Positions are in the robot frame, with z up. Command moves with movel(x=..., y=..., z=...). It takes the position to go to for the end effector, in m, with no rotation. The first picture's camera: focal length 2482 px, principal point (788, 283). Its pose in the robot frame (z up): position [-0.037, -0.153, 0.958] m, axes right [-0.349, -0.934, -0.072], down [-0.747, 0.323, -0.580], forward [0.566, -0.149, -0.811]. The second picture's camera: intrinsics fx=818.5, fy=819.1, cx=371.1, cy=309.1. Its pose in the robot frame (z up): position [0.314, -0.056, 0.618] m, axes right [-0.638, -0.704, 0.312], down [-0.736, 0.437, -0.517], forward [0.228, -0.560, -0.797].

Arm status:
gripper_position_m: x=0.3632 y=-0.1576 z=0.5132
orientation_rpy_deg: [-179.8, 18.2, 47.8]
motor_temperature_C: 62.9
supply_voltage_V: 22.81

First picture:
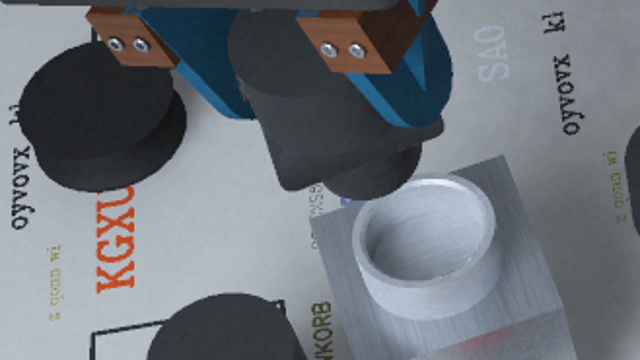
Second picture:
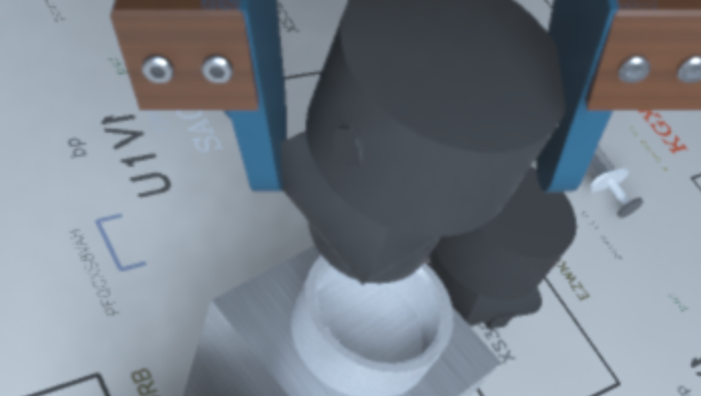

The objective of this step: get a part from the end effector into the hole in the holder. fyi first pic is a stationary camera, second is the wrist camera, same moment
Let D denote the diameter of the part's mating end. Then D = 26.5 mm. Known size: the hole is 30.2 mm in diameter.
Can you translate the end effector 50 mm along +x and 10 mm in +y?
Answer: movel(x=0.4132, y=-0.1476, z=0.5132)

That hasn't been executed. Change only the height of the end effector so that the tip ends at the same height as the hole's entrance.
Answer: movel(x=0.3632, y=-0.1576, z=0.4904)

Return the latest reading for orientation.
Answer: [-179.8, 18.2, 47.8]
